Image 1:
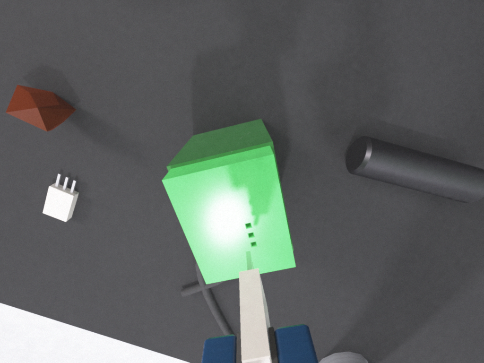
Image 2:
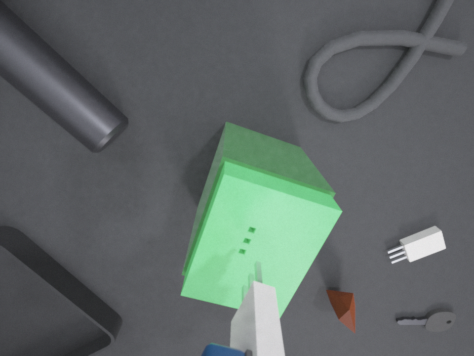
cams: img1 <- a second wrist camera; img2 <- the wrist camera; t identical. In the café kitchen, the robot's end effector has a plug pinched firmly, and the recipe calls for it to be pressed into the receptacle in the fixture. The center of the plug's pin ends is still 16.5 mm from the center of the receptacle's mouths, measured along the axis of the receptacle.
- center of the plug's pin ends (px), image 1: [251, 263]
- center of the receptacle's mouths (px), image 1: [251, 235]
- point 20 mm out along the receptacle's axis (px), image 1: [253, 270]
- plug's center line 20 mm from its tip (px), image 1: [256, 314]
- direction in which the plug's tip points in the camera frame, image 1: [-0.05, -0.40, 0.92]
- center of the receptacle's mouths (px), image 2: [246, 241]
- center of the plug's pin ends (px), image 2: [251, 275]
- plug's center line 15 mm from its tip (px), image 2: [252, 317]
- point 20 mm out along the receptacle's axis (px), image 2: [249, 283]
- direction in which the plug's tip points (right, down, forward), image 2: [0.01, -0.40, 0.92]
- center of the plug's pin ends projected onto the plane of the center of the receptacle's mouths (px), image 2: [248, 242]
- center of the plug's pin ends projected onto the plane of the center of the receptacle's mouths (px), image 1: [249, 235]

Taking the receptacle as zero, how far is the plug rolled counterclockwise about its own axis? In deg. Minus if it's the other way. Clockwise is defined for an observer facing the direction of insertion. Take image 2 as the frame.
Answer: -2

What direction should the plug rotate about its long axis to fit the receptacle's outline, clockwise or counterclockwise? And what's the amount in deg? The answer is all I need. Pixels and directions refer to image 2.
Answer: 2 degrees counterclockwise

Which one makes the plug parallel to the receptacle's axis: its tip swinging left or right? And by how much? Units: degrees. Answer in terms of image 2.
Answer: 2 degrees left

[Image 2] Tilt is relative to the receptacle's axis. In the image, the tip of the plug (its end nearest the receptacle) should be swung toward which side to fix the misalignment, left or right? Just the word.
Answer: left

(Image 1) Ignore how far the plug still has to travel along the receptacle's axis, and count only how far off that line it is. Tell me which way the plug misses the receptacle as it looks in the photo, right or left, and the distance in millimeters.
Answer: Left, 0.7 millimeters

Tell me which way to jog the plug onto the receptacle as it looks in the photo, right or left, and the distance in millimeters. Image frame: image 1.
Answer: Right, 0.7 millimeters
